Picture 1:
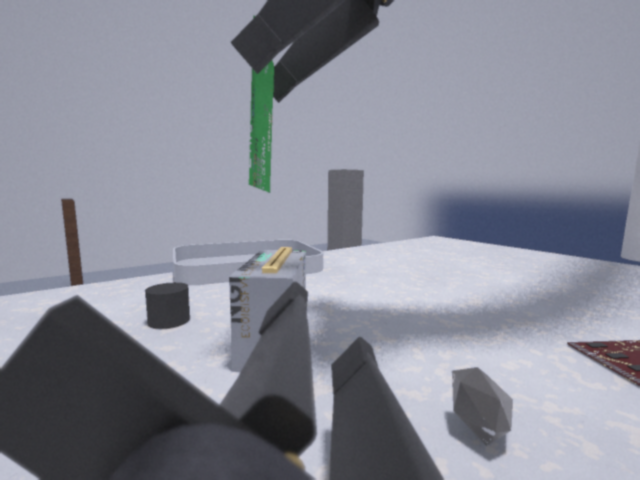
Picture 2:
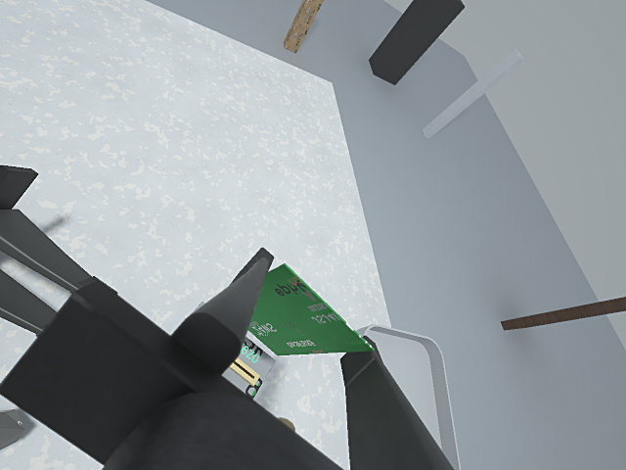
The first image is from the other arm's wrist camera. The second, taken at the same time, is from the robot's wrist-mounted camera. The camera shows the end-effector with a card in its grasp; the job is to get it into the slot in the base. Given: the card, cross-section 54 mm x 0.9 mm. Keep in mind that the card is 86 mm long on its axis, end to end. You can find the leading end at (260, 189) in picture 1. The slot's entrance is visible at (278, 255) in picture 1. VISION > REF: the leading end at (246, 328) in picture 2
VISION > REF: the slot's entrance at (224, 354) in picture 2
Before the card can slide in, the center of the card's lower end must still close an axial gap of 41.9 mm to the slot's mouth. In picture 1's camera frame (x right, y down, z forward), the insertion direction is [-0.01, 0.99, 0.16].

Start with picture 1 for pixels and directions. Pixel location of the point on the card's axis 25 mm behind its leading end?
(262, 147)
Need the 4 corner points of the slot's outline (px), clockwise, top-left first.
(284, 248), (286, 248), (272, 265), (268, 265)
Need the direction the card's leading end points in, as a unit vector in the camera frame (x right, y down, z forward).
[-0.04, 1.00, 0.06]
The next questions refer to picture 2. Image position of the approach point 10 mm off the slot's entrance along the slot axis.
(229, 353)
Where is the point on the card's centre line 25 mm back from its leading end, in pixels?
(264, 324)
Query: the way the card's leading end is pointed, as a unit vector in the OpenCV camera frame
[-0.56, 0.34, 0.76]
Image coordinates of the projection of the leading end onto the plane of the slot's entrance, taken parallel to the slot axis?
(227, 338)
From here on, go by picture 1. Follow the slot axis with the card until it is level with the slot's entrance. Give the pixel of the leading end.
(262, 257)
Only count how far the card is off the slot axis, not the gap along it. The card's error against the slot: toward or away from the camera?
Toward
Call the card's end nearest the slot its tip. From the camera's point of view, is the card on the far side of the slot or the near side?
The near side
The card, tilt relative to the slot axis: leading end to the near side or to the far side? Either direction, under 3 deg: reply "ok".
near side
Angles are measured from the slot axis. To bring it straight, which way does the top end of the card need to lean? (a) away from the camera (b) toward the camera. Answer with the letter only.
b
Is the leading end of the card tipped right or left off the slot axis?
left
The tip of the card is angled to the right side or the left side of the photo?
It is angled to the left side.
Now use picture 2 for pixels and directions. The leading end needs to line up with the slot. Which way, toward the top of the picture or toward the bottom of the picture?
down
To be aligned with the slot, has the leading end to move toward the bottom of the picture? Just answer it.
yes
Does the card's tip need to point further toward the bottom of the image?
Yes
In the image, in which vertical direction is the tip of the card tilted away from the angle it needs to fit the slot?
Up
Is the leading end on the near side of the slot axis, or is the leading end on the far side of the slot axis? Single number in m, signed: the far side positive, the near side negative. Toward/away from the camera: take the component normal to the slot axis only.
0.0056
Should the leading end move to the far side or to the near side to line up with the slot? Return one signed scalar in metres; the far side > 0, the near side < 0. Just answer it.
-0.0056
